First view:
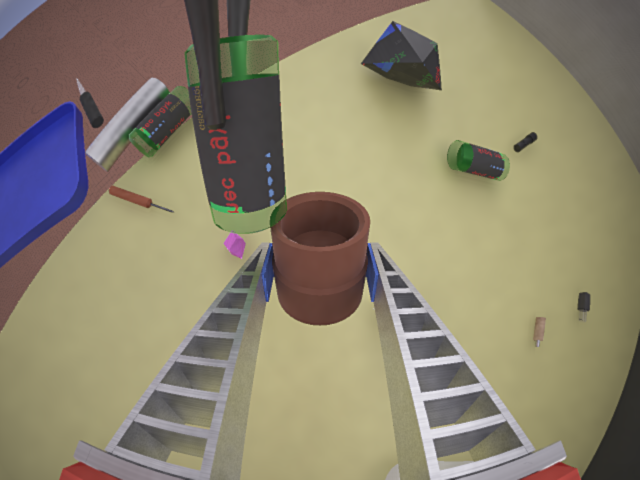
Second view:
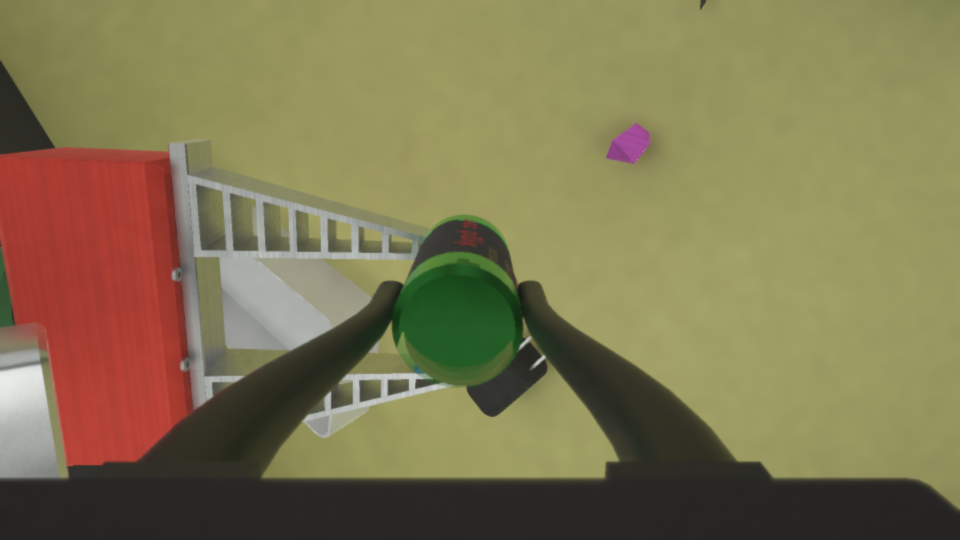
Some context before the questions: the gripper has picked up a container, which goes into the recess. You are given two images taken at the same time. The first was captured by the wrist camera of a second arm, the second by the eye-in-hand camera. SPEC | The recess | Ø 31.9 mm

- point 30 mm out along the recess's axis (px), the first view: (320, 146)
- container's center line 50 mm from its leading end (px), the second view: (459, 305)
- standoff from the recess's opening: 0.9 mm
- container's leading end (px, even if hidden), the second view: (464, 257)
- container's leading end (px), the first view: (250, 215)
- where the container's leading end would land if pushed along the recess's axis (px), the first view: (250, 216)
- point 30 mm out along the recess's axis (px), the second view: (450, 370)
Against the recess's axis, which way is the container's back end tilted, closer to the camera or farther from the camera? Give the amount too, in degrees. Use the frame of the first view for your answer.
farther, 3 degrees
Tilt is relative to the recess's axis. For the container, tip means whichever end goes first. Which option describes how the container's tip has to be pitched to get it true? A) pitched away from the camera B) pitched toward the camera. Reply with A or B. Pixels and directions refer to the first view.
A
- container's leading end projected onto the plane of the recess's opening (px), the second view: (464, 257)
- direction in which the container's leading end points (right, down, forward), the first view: [0.00, 0.80, 0.60]
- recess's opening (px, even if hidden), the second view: (459, 334)
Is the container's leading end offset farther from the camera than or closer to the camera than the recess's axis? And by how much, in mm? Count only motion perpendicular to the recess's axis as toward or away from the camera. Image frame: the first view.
farther, 4.9 mm
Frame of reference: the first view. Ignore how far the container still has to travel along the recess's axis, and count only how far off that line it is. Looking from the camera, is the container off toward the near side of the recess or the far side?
Far side
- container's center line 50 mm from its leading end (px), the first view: (234, 90)
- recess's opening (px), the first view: (320, 217)
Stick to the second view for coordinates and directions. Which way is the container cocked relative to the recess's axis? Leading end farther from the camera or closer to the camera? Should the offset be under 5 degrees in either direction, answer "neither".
neither
